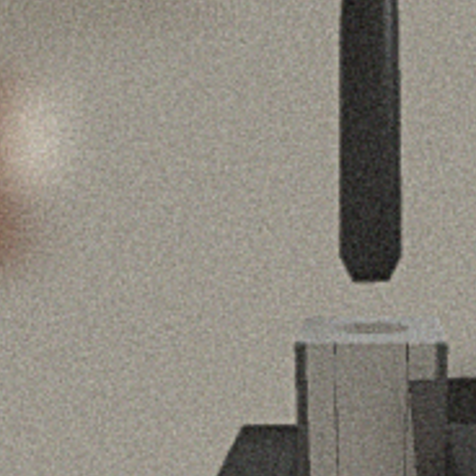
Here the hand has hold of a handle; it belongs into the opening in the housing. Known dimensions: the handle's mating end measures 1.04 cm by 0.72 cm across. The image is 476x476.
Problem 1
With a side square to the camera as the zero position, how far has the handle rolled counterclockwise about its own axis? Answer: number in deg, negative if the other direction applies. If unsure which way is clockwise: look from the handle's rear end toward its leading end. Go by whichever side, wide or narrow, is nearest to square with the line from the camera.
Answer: -27
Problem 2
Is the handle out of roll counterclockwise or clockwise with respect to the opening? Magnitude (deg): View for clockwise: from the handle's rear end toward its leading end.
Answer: clockwise, 27°
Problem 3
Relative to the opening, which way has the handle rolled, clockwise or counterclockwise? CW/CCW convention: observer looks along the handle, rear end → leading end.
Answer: clockwise
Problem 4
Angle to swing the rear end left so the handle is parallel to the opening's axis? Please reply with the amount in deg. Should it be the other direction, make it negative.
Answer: 0
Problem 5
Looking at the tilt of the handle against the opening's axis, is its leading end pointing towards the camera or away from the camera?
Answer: towards
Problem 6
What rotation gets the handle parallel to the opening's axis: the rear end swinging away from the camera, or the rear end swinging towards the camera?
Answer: towards
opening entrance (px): (371, 327)
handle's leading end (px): (370, 281)
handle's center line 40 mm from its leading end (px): (369, 50)
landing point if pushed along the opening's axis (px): (370, 326)
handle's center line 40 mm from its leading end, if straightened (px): (370, 34)
